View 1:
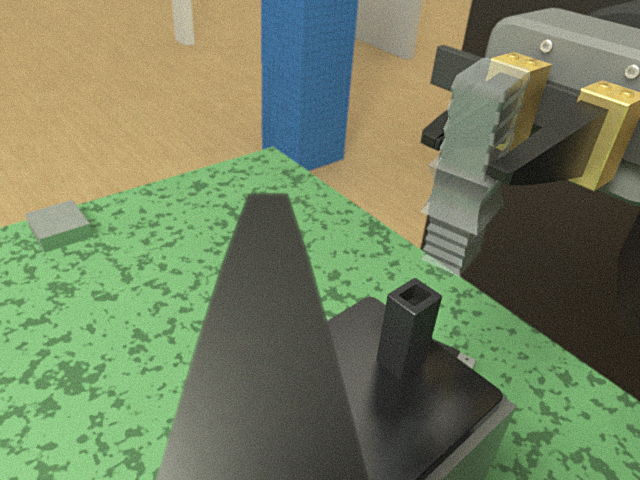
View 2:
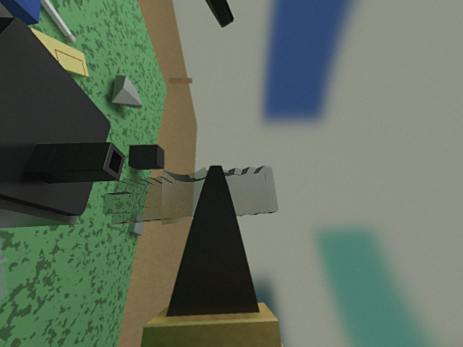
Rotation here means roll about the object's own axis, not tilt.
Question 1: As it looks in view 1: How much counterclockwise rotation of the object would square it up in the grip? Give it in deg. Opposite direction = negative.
-11
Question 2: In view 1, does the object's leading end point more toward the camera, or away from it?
Away
